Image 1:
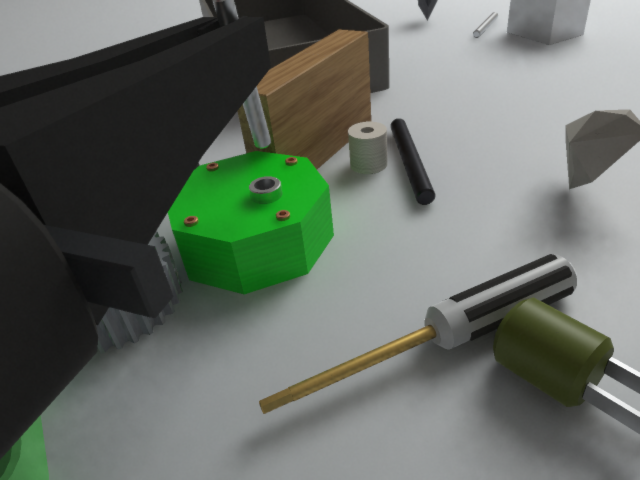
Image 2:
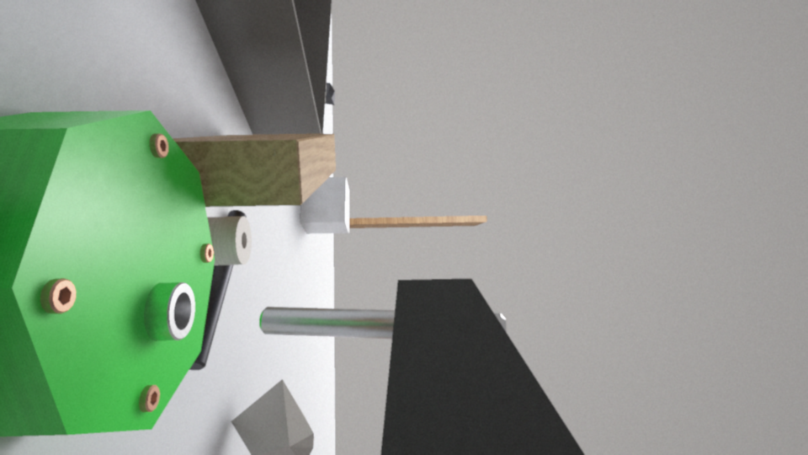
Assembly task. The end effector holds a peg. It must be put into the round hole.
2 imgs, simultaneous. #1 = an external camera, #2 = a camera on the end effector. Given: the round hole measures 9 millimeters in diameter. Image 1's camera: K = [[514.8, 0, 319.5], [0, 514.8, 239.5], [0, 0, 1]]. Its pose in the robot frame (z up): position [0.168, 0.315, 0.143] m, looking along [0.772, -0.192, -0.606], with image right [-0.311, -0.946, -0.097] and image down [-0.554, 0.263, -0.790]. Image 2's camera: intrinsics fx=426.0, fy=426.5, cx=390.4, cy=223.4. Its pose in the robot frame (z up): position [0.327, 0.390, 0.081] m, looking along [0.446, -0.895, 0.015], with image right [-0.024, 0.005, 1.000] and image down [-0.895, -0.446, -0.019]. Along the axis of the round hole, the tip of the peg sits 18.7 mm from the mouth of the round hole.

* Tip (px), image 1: (263, 145)
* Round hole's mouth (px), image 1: (264, 184)
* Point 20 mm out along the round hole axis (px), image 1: (256, 141)
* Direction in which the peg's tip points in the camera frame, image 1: [0.16, 0.72, 0.68]
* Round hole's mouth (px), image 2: (183, 310)
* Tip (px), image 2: (262, 320)
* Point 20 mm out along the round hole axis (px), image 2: (267, 309)
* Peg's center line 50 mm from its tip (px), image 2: (472, 326)
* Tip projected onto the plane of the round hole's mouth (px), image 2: (185, 321)
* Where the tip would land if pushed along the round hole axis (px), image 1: (270, 185)

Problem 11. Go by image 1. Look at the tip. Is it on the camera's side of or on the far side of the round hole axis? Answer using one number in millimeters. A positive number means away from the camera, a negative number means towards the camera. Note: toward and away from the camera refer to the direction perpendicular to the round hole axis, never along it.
-1.8

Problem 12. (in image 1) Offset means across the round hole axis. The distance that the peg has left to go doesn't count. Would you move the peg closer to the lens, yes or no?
No

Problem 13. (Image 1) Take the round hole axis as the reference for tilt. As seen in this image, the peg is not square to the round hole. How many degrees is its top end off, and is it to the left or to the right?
5 degrees, to the left

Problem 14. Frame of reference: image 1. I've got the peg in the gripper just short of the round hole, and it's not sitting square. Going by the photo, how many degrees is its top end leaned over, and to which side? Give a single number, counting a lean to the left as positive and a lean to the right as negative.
5°

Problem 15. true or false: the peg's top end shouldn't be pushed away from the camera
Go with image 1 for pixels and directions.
false

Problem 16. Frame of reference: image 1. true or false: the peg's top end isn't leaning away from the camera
true

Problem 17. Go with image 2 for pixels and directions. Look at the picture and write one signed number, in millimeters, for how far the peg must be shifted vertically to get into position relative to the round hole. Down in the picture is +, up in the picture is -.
-2.6 mm
